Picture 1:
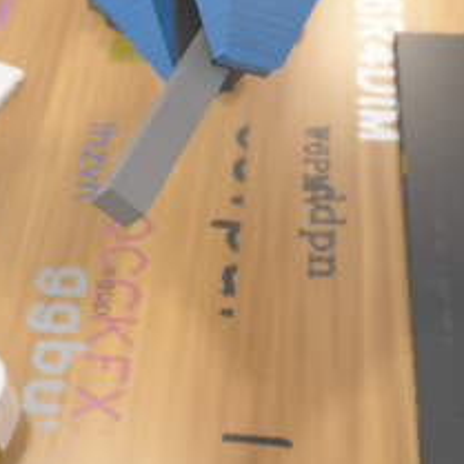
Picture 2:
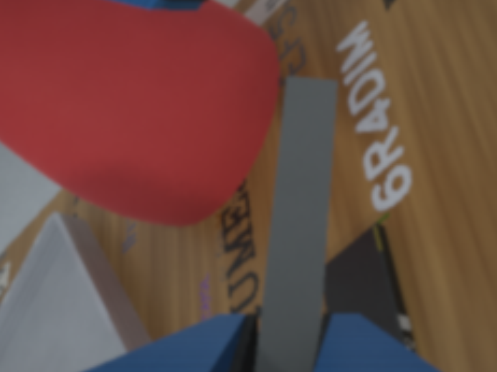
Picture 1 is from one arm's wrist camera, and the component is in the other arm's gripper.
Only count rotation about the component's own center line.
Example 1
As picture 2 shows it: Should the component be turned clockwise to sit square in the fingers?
No
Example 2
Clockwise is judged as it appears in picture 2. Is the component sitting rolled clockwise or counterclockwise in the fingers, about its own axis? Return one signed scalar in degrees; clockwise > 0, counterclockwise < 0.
+10
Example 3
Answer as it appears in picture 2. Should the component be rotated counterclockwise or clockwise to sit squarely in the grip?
Counterclockwise
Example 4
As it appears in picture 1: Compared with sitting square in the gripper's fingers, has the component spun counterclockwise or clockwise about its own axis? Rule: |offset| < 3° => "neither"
Counterclockwise
